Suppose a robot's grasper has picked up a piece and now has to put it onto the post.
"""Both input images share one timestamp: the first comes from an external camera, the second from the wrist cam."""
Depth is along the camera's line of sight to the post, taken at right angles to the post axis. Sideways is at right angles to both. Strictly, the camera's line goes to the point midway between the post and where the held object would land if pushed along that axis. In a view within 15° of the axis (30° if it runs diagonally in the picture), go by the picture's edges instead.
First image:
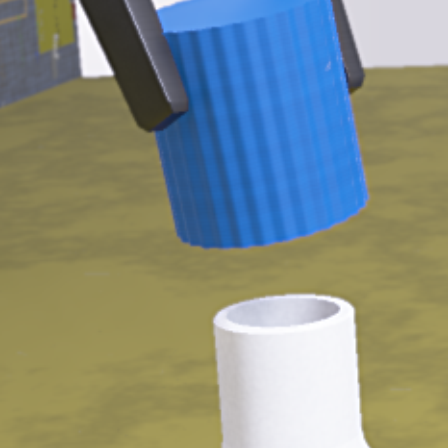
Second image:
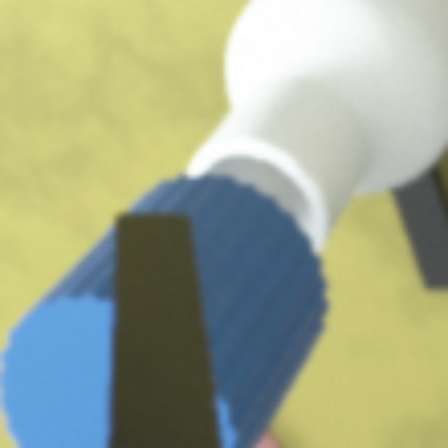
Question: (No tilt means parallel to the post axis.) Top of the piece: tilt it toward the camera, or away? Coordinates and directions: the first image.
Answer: Away
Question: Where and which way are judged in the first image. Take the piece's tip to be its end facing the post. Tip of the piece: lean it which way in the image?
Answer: Left
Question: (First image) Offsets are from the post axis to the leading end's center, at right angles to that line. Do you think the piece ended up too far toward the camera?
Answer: No
